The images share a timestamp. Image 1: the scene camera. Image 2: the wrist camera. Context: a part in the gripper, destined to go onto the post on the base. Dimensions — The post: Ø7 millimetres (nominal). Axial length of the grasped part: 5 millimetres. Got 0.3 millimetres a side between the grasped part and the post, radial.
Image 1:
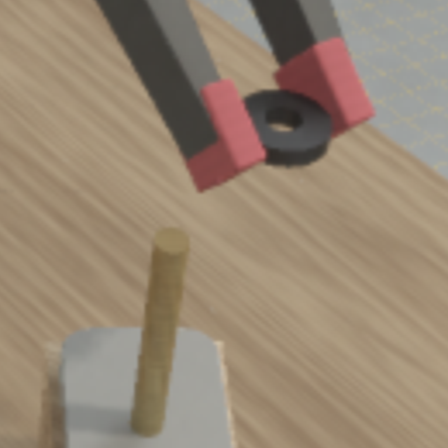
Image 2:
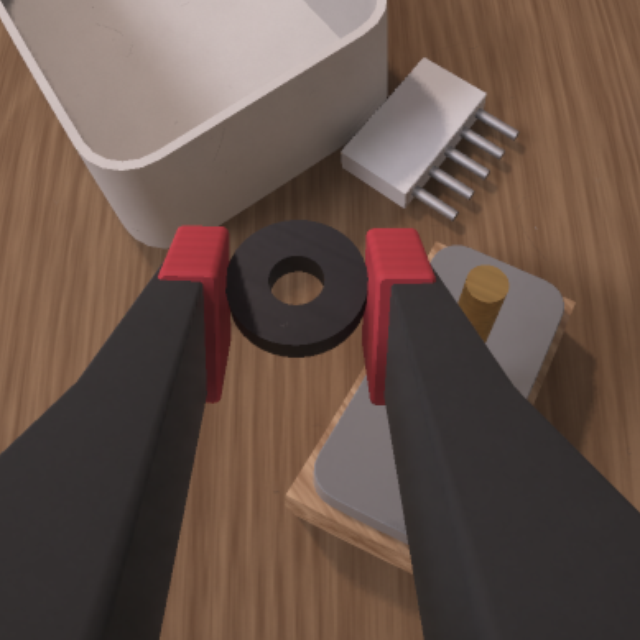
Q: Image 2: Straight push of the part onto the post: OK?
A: Not yet. Swing the part's tail end 2° right and 4° away from the camera, pivoting on its leading end. Move the part 27.1 mm right and 13.7 mm away from the camera. Then slide it straight on.
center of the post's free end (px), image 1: (172, 239)
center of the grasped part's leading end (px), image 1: (280, 137)
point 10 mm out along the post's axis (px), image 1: (177, 202)
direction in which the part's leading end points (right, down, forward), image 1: [-0.10, 0.83, 0.55]
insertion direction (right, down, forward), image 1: [-0.09, 0.78, 0.62]
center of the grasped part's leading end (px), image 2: (297, 295)
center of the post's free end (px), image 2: (487, 283)
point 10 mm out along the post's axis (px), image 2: (500, 248)
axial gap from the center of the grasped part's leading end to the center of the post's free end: 8.1 mm
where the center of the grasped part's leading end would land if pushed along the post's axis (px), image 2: (297, 322)
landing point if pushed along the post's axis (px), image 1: (275, 167)
